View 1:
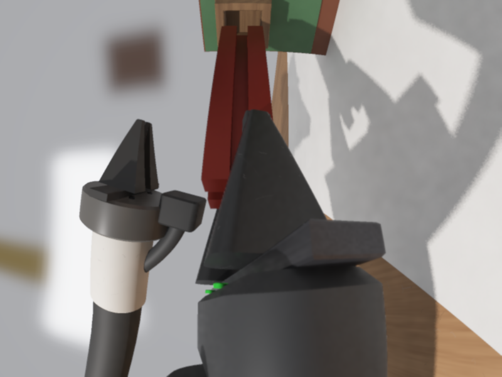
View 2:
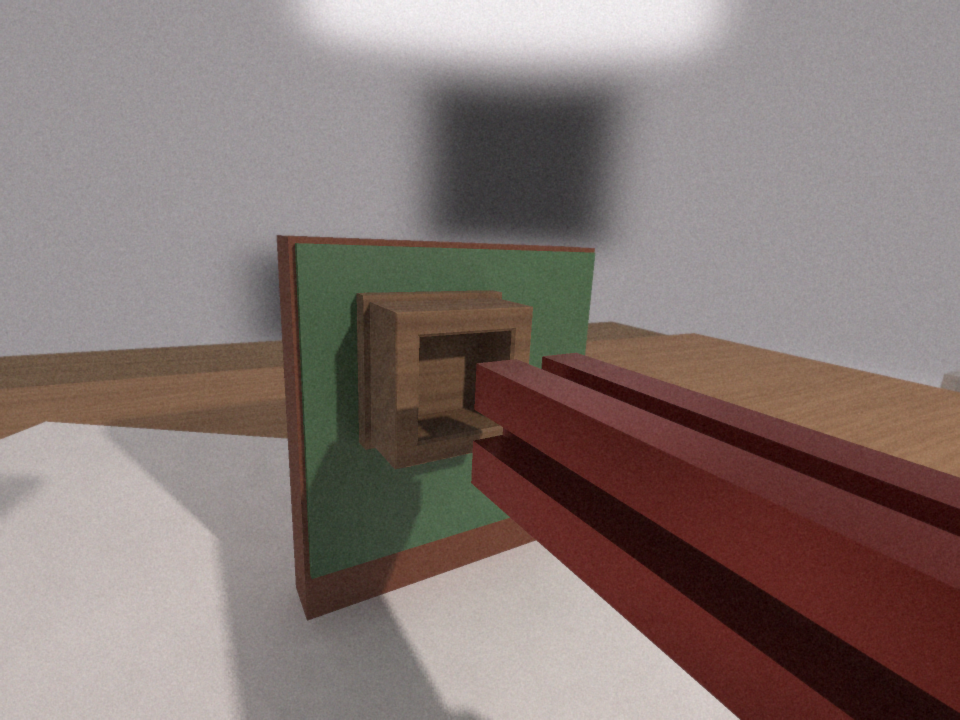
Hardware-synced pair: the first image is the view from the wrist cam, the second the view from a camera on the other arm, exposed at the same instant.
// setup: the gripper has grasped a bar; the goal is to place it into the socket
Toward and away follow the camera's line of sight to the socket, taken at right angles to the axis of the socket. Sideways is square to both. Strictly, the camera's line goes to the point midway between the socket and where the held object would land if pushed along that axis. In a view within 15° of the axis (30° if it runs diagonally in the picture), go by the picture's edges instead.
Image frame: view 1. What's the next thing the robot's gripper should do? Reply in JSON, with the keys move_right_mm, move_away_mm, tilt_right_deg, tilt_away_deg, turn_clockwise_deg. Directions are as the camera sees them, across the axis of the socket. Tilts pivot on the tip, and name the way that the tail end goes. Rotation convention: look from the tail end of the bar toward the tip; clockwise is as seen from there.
{"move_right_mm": 0.4, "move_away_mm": 0.0, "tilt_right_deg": 0, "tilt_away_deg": 0, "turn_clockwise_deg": 0}
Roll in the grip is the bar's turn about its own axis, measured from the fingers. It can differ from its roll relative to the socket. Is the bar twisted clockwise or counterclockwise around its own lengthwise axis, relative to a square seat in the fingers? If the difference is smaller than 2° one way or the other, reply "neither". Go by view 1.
counterclockwise
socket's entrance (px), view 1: (242,26)
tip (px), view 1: (242,42)
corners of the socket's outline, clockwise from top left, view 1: (223,11), (262,11), (260,42), (225,42)
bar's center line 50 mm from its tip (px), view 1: (241,80)
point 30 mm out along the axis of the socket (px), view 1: (242,43)
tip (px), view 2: (525,415)
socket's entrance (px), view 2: (467,385)
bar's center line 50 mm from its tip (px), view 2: (704,514)
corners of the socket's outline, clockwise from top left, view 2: (420,337), (513,331), (507,425), (419,442)
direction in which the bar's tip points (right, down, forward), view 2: [-0.52, -0.23, 0.82]
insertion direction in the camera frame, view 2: [-0.52, -0.23, 0.82]
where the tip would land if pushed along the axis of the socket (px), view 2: (467,383)
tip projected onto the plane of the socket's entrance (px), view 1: (242,26)
